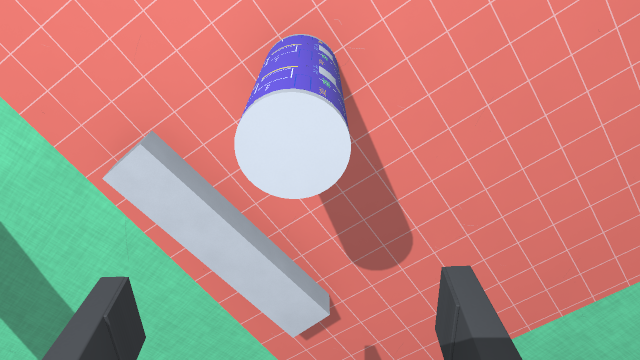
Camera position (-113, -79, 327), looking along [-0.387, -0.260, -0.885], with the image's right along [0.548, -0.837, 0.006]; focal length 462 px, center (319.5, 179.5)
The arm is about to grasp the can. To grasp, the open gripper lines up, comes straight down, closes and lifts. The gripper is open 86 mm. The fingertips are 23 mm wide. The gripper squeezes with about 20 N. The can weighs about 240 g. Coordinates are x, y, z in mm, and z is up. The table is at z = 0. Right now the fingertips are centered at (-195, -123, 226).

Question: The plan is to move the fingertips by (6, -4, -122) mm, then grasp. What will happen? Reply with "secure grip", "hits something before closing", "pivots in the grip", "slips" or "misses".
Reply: secure grip

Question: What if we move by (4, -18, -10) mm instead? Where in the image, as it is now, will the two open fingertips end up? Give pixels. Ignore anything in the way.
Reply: (208, 300) and (483, 292)

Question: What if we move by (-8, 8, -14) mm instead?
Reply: (120, 283) and (392, 274)

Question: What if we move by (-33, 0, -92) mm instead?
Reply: (175, 216) and (350, 211)

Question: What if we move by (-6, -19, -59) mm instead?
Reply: (222, 234) and (429, 227)
